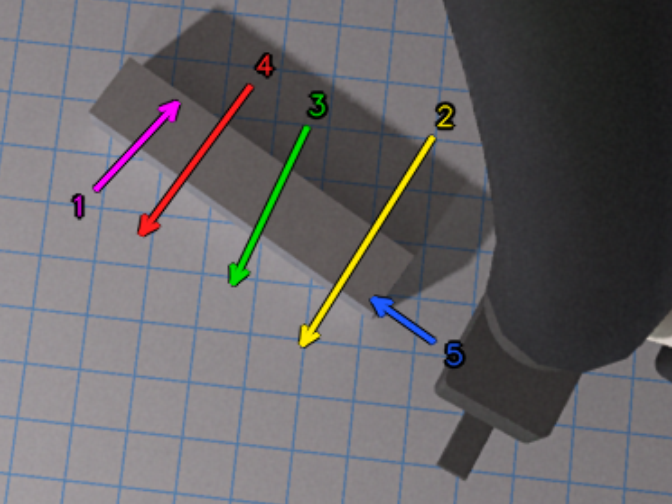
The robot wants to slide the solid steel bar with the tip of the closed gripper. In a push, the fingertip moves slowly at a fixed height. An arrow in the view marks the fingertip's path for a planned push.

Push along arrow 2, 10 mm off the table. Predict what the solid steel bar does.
It slides, and turns clockwise by about 40° (seen from above).
